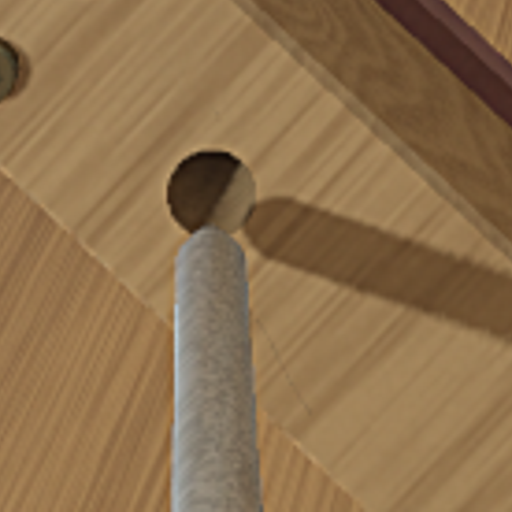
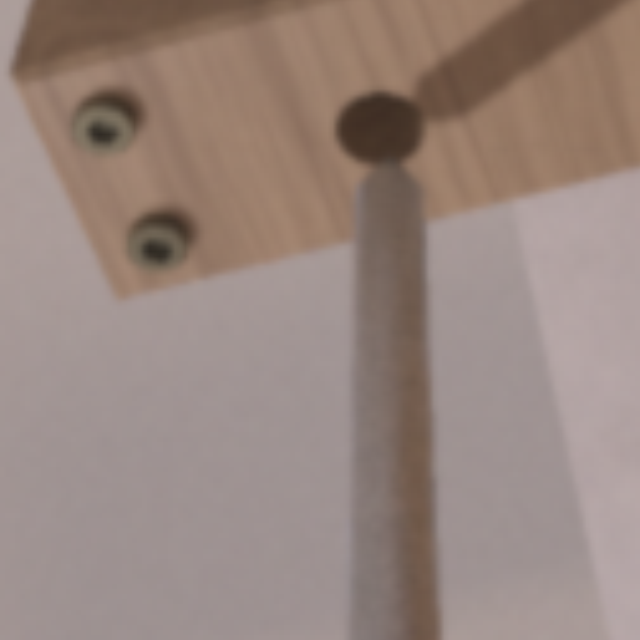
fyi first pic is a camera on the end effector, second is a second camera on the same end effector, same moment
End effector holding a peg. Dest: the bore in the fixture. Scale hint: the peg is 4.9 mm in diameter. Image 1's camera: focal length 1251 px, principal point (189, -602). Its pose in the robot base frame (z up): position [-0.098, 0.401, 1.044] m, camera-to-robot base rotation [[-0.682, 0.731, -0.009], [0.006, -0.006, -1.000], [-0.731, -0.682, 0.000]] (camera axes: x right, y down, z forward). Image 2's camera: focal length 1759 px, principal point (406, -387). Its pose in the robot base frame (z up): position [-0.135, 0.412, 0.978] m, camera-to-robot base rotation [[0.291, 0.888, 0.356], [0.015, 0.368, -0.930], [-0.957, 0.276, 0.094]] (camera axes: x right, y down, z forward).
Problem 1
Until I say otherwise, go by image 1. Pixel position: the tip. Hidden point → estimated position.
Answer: (210, 237)
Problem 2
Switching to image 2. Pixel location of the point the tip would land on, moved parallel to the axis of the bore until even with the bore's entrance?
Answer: (388, 135)
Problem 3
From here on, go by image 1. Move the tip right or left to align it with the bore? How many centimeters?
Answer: Right, 0.02 cm
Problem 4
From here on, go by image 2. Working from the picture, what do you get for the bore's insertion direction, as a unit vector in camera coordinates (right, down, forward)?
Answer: [-0.02, -0.38, 0.93]
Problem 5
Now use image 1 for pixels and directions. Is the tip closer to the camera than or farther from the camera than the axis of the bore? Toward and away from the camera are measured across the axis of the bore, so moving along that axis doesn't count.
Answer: Farther
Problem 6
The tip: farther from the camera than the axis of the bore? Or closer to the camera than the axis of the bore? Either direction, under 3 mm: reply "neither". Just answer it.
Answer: neither
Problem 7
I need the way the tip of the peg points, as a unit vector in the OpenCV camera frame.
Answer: [0.00, 0.00, 1.00]
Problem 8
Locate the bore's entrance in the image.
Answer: (211, 194)
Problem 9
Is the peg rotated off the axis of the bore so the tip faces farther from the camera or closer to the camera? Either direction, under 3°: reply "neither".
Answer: neither
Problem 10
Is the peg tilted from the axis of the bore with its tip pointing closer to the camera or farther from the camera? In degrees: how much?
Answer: 0°
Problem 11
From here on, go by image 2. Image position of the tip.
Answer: (389, 168)
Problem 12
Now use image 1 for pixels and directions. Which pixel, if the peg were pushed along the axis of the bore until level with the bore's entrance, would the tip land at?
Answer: (209, 204)
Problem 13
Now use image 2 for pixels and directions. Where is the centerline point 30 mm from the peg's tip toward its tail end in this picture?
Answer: (393, 530)
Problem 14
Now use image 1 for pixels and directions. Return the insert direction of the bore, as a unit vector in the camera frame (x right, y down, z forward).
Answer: [0.00, 0.00, 1.00]
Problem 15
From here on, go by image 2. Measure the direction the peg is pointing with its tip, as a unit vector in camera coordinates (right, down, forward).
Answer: [-0.02, -0.38, 0.93]
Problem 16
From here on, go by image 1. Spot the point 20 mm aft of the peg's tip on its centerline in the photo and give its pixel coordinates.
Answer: (216, 476)
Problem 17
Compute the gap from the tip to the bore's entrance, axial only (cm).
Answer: 0.36 cm
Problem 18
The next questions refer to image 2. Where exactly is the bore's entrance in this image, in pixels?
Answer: (380, 129)
